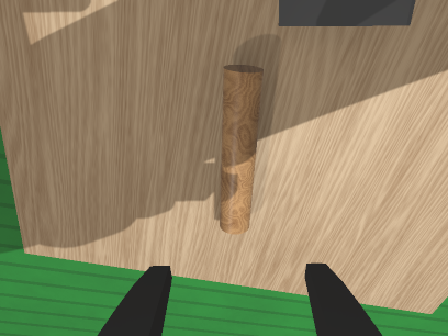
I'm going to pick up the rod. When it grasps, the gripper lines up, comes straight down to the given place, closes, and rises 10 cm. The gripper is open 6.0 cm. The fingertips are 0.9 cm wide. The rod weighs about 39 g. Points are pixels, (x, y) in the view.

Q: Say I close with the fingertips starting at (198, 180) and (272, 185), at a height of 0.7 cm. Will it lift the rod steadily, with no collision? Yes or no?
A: Yes
